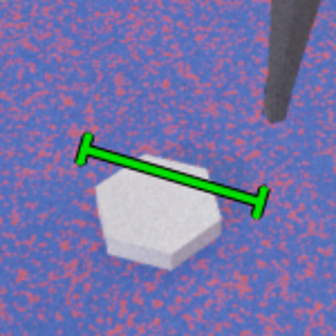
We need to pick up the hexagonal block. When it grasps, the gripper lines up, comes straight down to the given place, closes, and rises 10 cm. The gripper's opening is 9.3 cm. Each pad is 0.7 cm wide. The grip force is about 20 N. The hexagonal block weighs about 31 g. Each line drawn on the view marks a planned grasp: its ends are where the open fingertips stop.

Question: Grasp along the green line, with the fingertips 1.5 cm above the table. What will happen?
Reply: The fingers miss it, and close on air.
